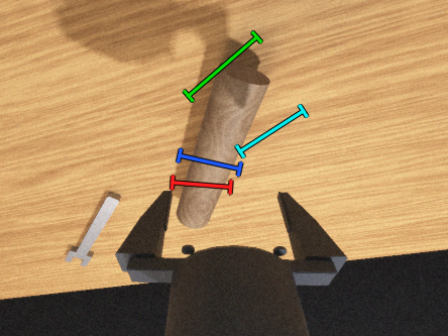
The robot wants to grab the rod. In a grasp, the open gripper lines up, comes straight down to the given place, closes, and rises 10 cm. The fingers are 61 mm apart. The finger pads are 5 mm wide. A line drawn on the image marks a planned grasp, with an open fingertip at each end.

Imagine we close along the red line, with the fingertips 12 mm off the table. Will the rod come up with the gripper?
Yes
